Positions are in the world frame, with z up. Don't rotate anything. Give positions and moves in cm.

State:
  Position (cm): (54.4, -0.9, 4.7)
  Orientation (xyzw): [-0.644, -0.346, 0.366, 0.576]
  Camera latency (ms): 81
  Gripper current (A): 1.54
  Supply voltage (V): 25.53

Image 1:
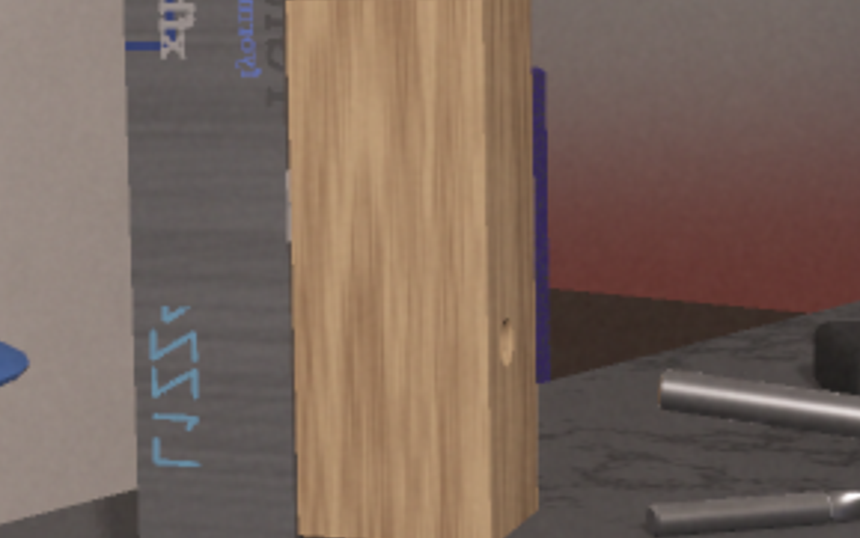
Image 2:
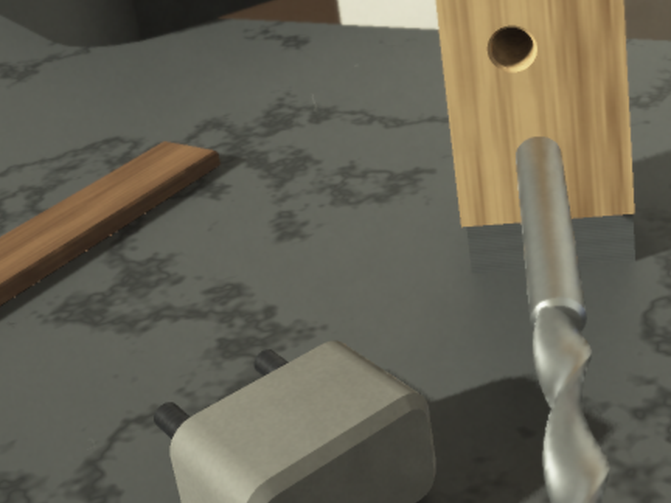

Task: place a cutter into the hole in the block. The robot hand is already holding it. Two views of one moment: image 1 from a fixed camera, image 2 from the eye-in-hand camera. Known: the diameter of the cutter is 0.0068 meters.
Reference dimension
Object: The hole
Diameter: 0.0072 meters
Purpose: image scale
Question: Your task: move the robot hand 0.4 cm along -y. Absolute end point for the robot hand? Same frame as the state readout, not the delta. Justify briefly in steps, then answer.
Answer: Now at (54.4, -0.9, 4.7)
Move by (0.0, -0.4, 0.0)
x: 54.4 + 0.0 = 54.4
y: -0.9 - 0.4 = -1.3
z: 4.7 + 0.0 = 4.7
So: (54.4, -1.3, 4.7)
